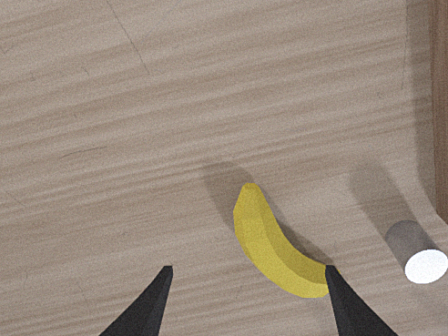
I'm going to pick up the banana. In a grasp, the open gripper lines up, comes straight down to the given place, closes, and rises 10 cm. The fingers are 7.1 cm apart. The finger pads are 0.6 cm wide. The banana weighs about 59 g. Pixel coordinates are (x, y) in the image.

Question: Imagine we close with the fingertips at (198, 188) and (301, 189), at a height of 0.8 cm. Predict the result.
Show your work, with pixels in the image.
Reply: Way in: clear.
The fingers overlap it by 0.5 cm from their tips.
They meet a corner or a slope.
That's too steep for friction to hold.
Answer: It slips out of the fingers as they lift.
